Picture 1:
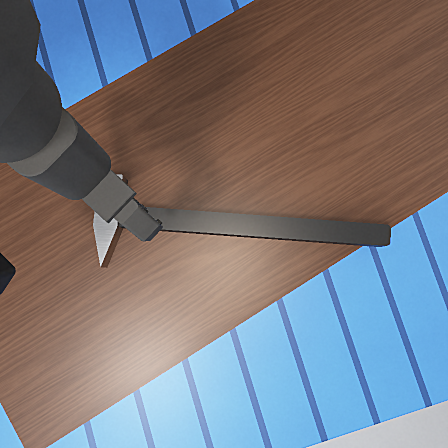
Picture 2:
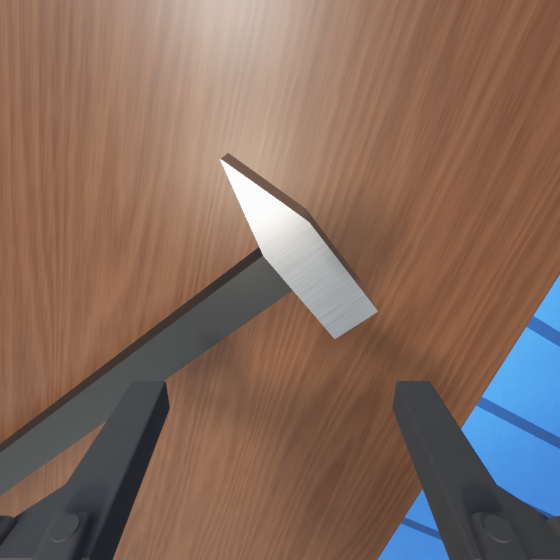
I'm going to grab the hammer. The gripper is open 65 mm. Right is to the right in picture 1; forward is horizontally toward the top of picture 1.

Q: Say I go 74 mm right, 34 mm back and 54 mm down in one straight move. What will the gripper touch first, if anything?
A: Nothing
